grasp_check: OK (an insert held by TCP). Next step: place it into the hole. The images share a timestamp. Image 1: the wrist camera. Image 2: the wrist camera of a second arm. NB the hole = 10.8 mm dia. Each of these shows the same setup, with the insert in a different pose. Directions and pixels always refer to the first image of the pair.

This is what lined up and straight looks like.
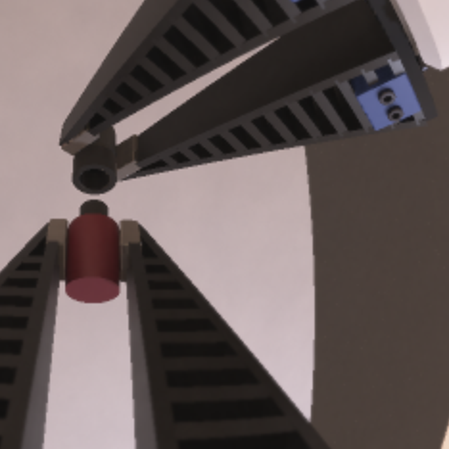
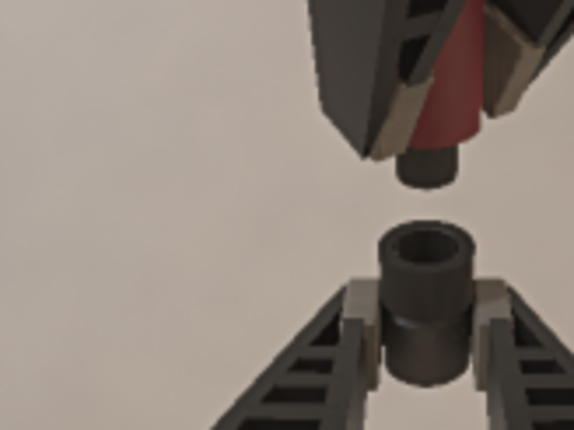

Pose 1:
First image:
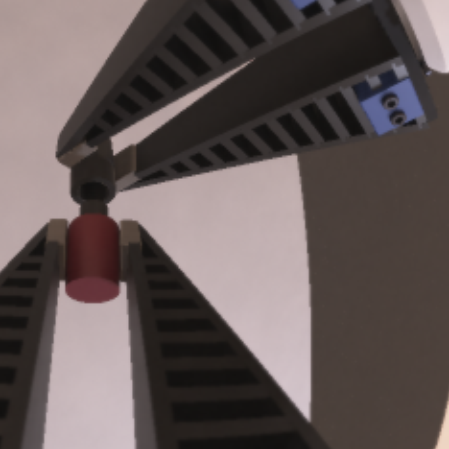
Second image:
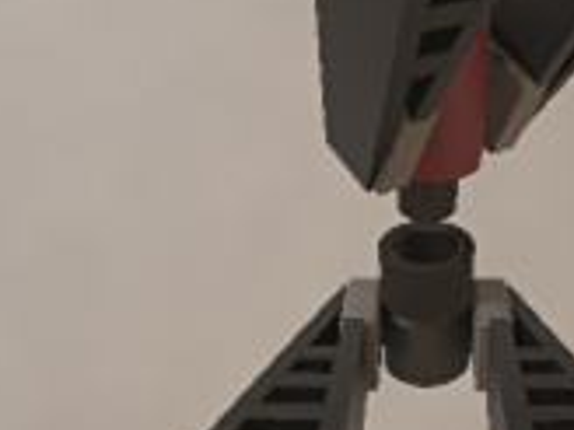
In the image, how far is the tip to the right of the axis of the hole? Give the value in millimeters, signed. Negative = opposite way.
0
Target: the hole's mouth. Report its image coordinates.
(93, 192)

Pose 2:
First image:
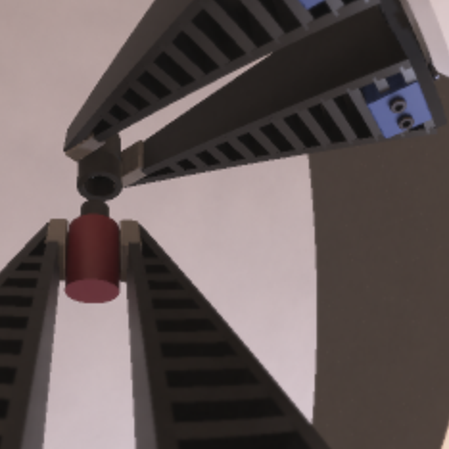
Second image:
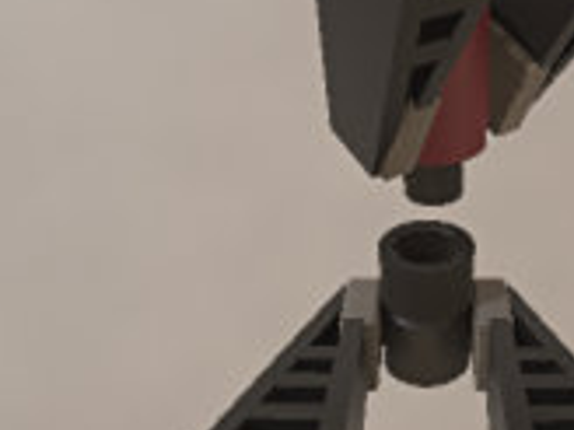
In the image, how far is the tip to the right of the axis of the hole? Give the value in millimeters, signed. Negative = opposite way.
-2
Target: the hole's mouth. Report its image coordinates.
(99, 187)
